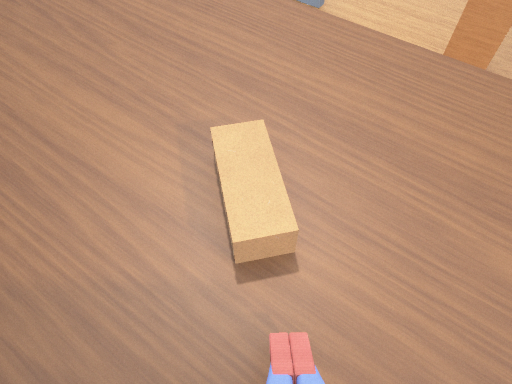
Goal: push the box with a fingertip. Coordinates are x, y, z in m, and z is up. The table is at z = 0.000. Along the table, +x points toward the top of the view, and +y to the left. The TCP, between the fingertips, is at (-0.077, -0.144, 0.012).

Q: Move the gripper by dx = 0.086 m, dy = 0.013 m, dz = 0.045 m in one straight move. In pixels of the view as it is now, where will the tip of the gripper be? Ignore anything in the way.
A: (256, 116)

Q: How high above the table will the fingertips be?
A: 0.057 m

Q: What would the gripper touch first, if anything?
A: Nothing

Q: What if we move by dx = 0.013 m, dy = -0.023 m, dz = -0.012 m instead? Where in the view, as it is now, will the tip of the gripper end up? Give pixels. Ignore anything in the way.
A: (334, 316)
